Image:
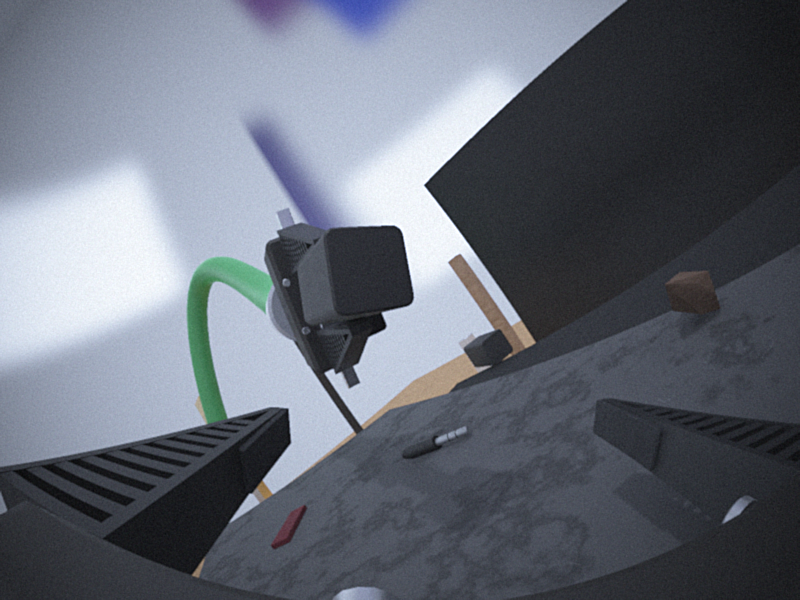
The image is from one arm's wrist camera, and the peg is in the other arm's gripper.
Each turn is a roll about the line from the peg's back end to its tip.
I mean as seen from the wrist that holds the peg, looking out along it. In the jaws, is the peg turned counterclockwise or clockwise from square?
Counterclockwise

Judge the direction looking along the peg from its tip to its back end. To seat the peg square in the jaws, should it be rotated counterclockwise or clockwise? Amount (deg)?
14.4° counterclockwise
